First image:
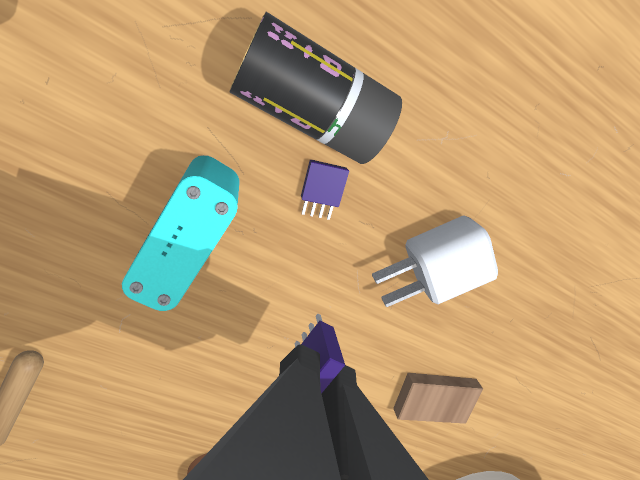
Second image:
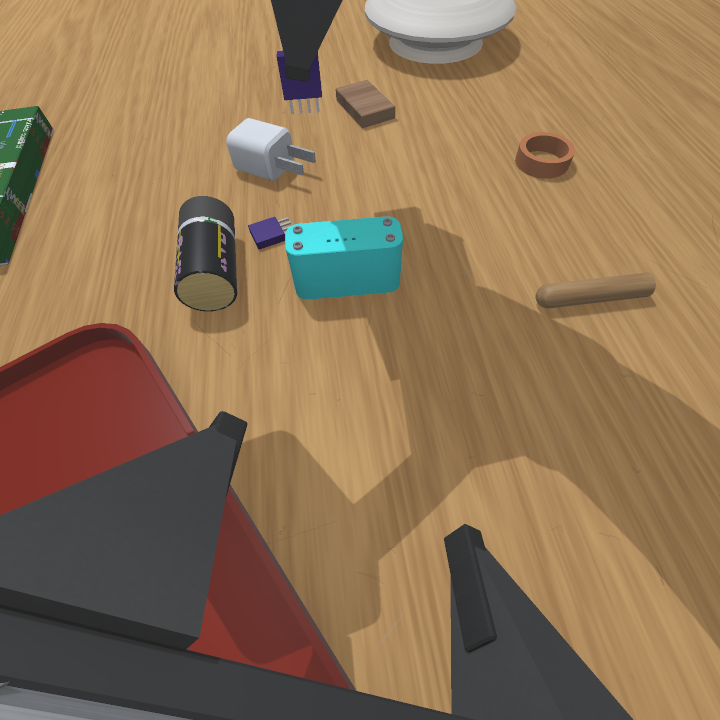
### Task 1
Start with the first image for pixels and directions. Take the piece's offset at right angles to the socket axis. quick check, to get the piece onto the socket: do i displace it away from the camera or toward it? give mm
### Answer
toward the camera, 10.1 mm
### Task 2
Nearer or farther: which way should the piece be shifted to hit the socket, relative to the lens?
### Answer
Nearer
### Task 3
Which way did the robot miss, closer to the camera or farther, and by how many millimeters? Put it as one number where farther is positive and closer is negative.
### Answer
+10.1 mm
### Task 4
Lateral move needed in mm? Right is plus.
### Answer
-41.4 mm
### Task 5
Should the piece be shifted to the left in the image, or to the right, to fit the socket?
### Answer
It should be shifted to the left.
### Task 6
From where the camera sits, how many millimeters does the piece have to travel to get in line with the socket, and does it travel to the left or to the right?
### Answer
41.4 mm, to the left
